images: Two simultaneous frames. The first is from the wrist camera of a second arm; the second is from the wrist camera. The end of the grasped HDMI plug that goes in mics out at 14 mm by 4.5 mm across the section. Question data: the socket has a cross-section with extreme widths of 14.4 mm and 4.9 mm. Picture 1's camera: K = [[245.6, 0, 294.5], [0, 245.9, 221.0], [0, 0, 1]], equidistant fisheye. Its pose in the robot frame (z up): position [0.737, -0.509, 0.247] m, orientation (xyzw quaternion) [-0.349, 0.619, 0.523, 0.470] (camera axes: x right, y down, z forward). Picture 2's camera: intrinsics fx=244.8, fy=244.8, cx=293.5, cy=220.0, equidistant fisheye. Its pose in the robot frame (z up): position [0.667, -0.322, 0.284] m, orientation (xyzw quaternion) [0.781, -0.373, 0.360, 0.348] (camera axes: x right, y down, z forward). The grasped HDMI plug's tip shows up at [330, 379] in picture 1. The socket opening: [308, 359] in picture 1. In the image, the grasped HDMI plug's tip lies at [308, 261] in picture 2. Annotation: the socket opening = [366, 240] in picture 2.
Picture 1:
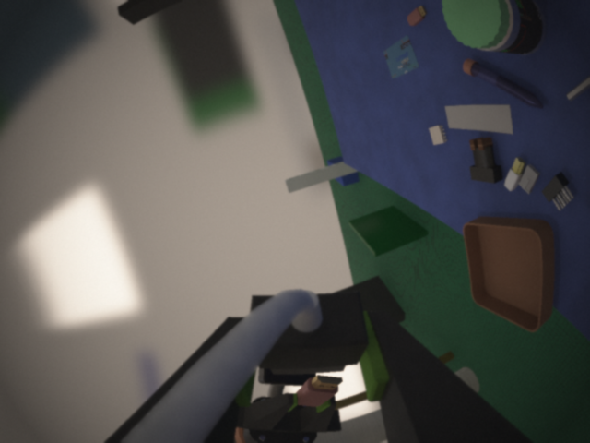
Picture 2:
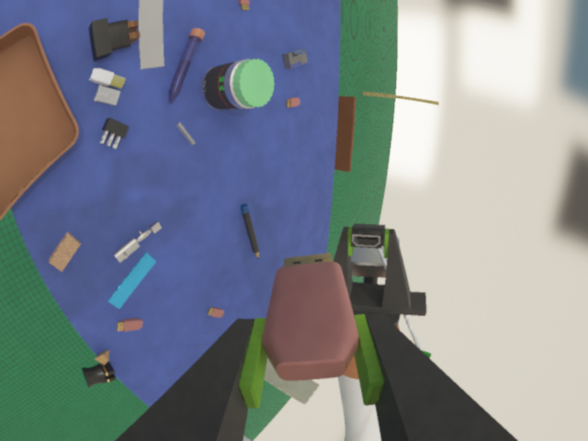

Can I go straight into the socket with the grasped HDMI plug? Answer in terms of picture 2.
Not yet. Tilt the grasped HDMI plug's back end 20 degrees to the left and 8 degrees toward the top of the picture, pivoting on its tip. Turn it 5 degrees clockwise, as seen from its back end. Shift the grasped HDMI plug 11 mm to the right and 9 mm toward the bottom of the picture. Then guide it straight in.
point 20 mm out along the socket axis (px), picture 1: [308, 377]
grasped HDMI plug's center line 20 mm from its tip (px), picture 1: [316, 392]
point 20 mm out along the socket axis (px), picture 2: [361, 250]
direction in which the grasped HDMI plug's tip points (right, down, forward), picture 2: [0.04, -0.31, 0.95]
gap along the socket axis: 67 mm
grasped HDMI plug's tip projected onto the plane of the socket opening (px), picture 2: [347, 224]
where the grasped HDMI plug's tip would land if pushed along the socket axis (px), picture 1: [346, 326]

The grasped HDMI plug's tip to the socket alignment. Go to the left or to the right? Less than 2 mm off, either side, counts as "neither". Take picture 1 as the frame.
left
